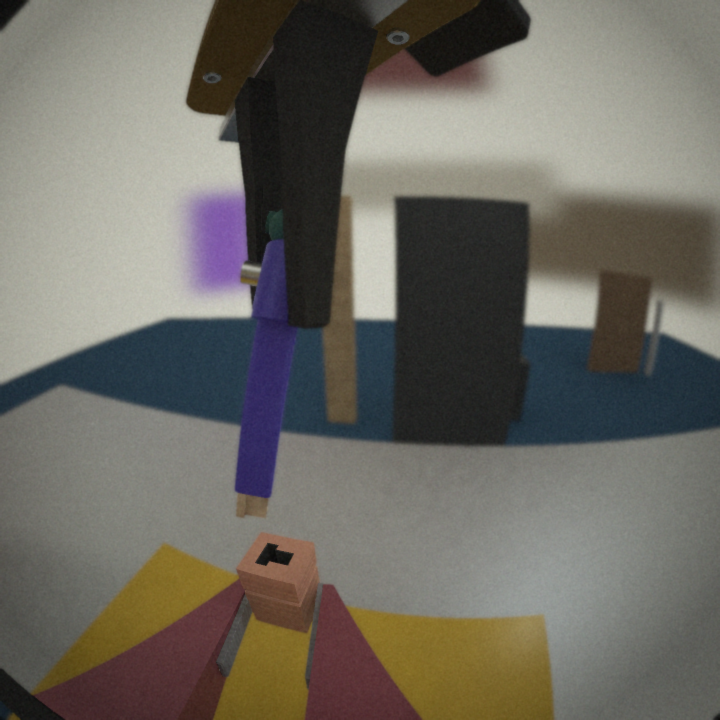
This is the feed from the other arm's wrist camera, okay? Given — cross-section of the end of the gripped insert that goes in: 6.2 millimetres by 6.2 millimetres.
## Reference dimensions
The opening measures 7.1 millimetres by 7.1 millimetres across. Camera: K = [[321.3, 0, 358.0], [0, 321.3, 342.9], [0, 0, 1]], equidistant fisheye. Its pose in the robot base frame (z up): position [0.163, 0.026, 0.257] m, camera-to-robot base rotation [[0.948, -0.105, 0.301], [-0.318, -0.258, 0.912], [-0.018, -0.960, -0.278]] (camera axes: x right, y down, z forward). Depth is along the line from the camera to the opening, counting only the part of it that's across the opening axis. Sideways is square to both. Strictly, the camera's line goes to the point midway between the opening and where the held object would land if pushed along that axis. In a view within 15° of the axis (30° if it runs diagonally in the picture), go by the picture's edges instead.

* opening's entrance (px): [275, 556]
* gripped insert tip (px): [252, 512]
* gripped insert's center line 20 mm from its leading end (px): [262, 426]
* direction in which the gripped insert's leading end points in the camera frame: [-0.18, 0.98, -0.04]
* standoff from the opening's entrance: 13 mm
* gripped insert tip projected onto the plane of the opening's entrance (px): [262, 552]
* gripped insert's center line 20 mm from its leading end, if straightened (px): [236, 429]
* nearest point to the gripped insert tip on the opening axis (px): [267, 516]
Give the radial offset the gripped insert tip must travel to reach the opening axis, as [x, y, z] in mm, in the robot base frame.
[3.1, -1.7, 0.1]
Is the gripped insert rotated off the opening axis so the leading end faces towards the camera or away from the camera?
towards
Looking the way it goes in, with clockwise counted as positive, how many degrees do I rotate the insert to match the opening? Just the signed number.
+19.8
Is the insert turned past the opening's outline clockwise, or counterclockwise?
counterclockwise
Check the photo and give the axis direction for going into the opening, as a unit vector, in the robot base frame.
[-0.04, -0.12, -0.99]
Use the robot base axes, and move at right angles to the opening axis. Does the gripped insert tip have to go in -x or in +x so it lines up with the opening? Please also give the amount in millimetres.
3 mm +x
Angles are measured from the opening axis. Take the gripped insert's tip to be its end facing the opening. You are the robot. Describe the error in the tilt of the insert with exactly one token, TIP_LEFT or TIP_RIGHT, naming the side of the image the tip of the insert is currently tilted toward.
TIP_LEFT
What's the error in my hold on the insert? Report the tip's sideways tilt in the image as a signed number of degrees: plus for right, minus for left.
-14.9°
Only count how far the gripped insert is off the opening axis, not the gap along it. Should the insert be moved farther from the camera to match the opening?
No
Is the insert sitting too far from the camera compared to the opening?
Yes
